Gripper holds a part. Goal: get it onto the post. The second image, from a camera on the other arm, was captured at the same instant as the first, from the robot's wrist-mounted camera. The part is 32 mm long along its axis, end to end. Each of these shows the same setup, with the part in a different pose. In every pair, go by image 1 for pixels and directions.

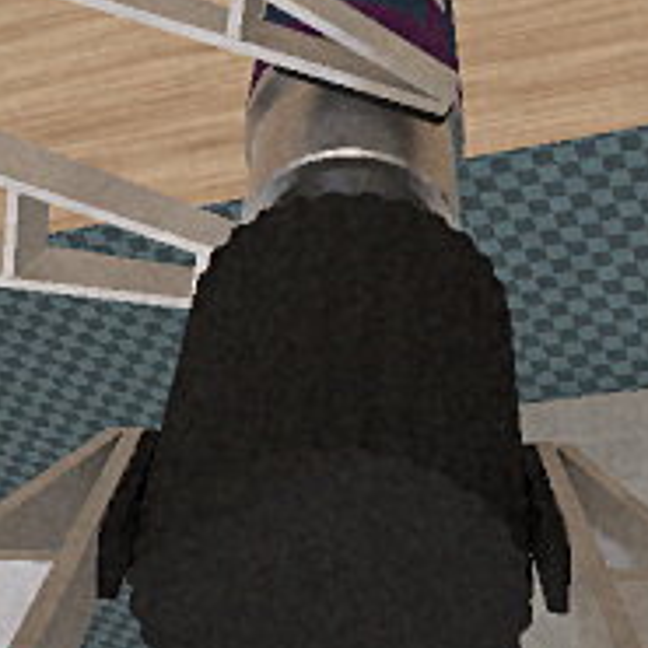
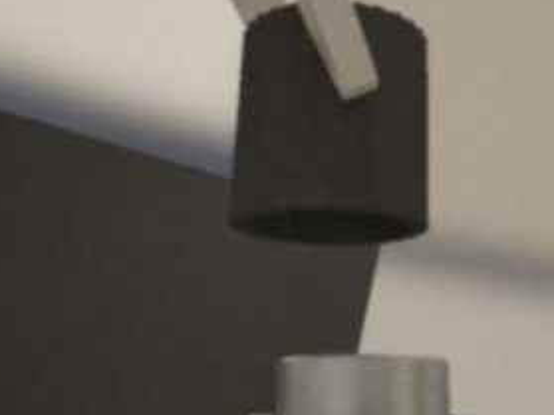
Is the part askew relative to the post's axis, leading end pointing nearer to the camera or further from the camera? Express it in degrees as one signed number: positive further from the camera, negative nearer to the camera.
-1
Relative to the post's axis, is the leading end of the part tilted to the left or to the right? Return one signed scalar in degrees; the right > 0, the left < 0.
2
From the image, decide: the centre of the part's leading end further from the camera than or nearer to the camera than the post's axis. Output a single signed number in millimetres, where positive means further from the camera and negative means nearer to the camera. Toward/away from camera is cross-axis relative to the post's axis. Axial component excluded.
-5.3
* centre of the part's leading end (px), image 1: (351, 324)
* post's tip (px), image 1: (350, 247)

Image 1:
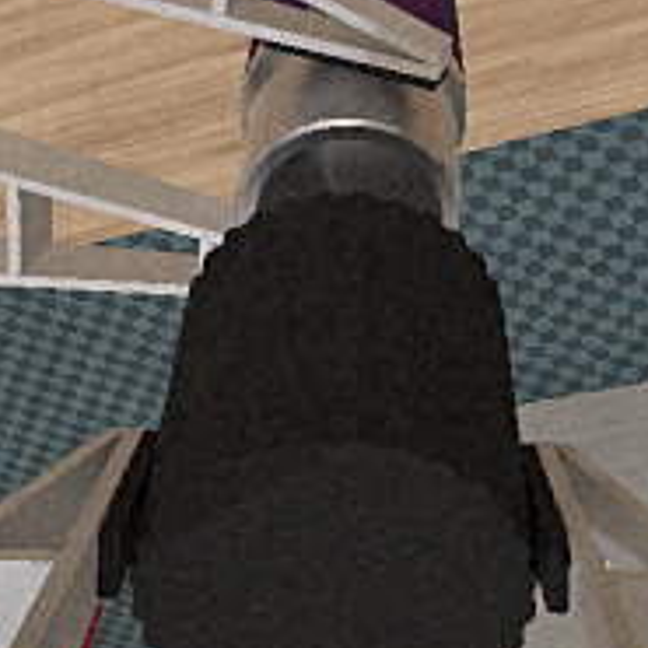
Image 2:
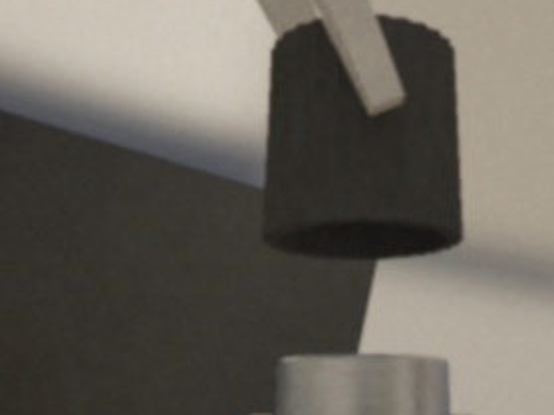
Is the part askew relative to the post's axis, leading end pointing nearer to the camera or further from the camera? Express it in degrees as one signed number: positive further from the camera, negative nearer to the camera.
0
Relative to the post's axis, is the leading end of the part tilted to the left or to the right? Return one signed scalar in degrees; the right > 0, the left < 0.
0
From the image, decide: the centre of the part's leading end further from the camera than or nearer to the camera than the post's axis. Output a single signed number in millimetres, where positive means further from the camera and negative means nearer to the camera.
0.0
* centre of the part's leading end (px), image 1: (344, 325)
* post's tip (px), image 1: (349, 220)

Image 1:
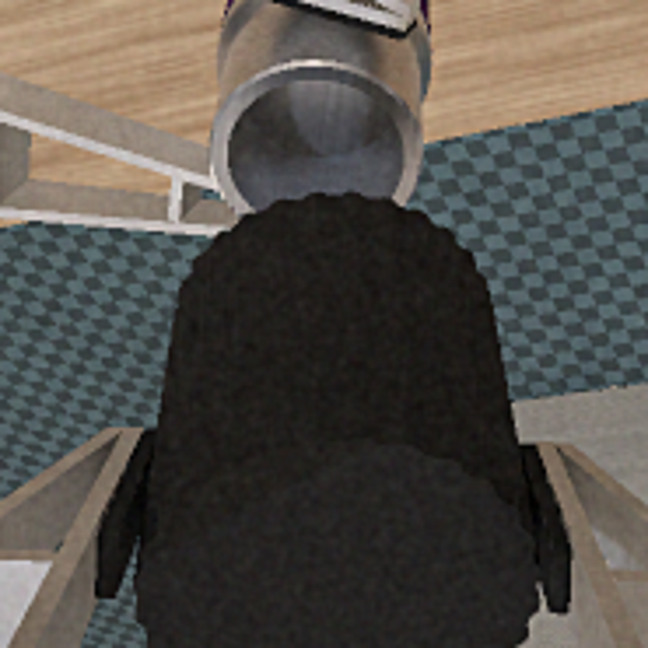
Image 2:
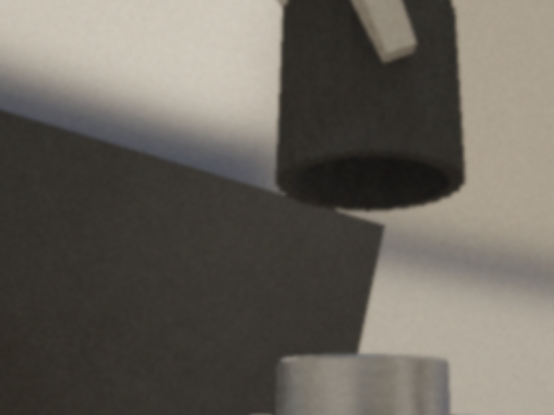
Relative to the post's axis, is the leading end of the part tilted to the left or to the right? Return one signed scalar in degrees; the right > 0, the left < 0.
-3
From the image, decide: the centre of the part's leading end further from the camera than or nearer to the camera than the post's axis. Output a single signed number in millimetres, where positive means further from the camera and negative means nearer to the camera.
1.5
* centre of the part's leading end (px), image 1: (334, 326)
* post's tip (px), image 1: (315, 158)

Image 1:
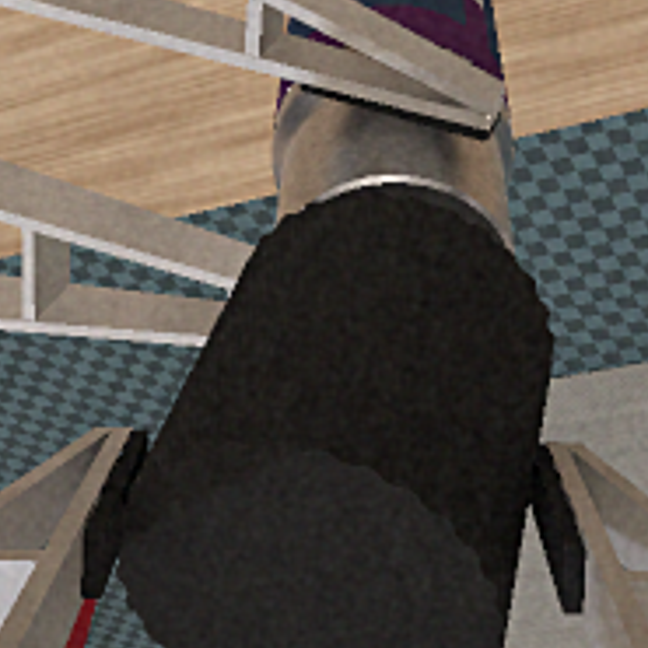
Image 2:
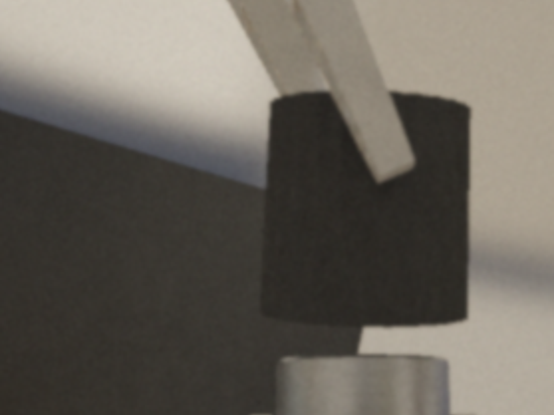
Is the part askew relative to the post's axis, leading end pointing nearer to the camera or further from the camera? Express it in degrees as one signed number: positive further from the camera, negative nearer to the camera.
0
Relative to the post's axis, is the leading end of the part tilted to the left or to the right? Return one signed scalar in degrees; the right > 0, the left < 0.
13
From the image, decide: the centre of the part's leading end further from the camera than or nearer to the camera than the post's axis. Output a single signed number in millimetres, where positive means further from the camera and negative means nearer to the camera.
0.1
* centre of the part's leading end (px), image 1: (394, 326)
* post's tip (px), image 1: (393, 282)
